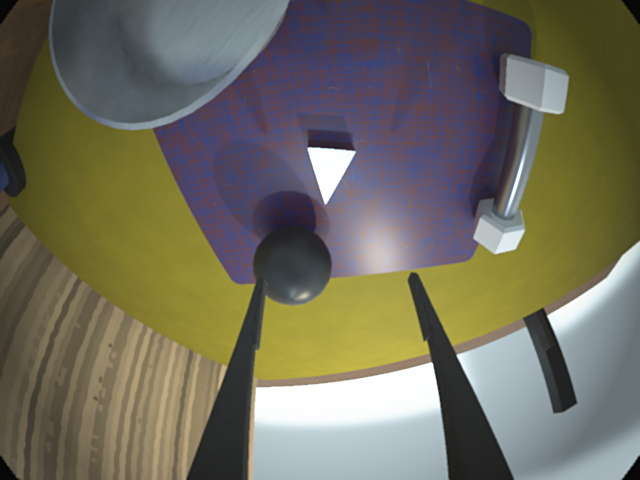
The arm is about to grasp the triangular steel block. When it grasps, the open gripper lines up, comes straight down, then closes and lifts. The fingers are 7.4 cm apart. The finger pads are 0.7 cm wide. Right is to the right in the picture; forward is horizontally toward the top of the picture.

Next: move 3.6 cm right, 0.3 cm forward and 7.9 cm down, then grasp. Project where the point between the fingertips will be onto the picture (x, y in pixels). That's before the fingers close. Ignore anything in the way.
[378, 188]

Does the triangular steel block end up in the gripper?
No
